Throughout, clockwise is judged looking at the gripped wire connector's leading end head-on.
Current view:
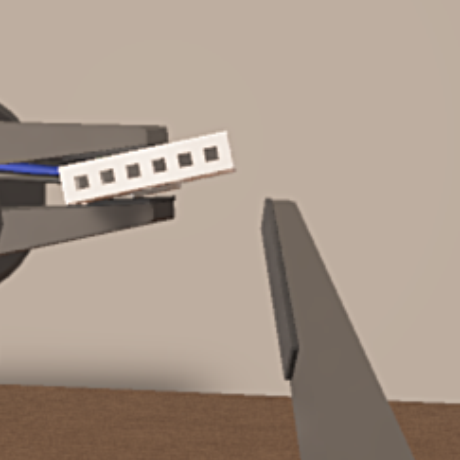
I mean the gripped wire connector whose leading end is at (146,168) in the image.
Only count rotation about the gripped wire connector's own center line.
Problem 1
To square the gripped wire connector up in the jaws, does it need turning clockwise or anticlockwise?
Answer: clockwise

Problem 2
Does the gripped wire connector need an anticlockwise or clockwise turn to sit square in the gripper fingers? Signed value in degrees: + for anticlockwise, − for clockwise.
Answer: -7
